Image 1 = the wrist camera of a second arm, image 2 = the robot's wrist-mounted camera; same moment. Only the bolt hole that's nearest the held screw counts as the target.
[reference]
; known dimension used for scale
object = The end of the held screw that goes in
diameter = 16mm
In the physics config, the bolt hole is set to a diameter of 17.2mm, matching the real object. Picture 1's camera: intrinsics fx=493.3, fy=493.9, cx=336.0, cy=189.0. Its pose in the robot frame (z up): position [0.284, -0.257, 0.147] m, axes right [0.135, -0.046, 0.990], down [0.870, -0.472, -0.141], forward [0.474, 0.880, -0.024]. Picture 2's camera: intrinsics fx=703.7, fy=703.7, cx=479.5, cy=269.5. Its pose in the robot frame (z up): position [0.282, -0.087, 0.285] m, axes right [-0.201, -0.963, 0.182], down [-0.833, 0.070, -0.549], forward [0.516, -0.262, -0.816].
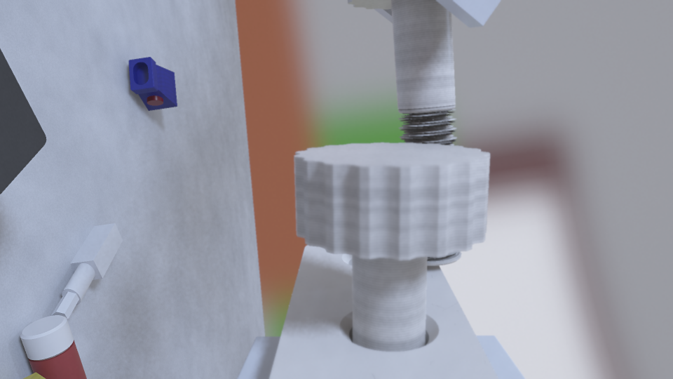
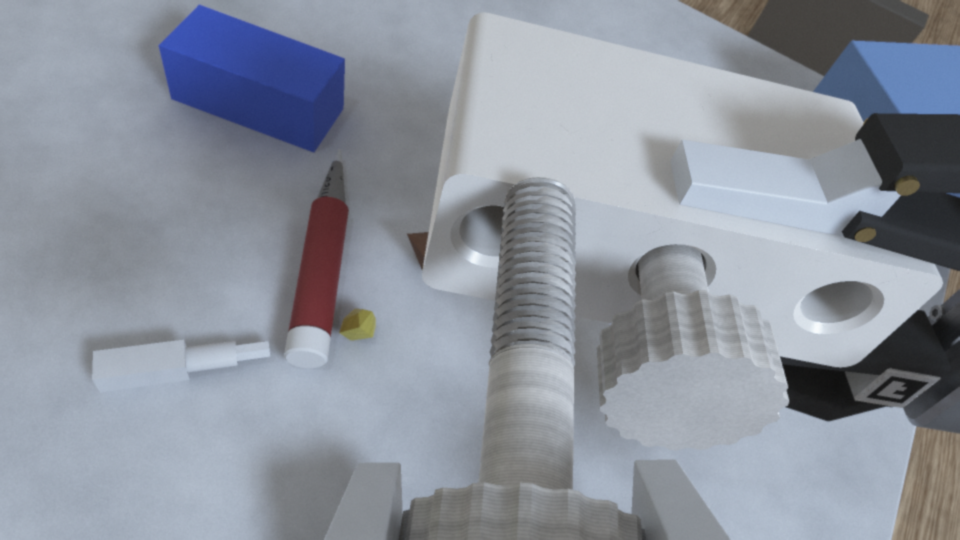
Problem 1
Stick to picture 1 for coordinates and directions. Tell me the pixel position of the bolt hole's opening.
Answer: [376, 257]
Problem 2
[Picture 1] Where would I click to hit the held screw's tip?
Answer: [434, 257]
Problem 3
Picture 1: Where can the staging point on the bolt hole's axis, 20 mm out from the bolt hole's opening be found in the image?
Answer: [376, 192]
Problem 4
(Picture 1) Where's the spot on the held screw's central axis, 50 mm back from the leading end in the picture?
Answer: [425, 80]
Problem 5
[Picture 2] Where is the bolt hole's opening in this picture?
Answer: [494, 237]
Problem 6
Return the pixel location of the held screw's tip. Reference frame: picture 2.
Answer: [540, 200]
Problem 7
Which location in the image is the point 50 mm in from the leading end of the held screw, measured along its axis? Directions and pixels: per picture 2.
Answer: [529, 404]
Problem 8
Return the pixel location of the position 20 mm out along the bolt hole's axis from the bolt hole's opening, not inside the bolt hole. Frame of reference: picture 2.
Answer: [489, 302]
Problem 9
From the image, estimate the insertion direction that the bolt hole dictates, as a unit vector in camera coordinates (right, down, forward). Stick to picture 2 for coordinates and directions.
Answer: [0.07, -0.74, 0.67]
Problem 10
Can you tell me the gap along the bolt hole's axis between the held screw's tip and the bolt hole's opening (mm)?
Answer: 2.2 mm
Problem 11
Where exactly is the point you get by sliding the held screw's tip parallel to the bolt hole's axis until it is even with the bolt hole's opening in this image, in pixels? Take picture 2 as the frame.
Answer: [540, 194]
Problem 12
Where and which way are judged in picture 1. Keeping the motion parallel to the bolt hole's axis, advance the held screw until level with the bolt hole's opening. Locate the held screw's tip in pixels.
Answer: [434, 264]
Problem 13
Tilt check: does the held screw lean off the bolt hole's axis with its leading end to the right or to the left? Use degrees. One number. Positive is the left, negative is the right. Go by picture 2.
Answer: -1
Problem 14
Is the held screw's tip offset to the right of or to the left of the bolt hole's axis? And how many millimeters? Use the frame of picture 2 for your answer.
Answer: Right, 10.0 mm
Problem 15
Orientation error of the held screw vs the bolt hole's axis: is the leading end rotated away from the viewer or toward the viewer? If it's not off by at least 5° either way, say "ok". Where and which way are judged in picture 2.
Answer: ok
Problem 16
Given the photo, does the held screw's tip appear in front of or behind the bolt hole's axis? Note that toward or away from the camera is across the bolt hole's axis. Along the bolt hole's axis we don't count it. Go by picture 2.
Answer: In front
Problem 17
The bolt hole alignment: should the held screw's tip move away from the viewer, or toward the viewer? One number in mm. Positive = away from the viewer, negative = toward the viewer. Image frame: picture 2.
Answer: 14.4
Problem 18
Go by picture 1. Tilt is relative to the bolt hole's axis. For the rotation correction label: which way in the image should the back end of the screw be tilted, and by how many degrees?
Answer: Right, 4°
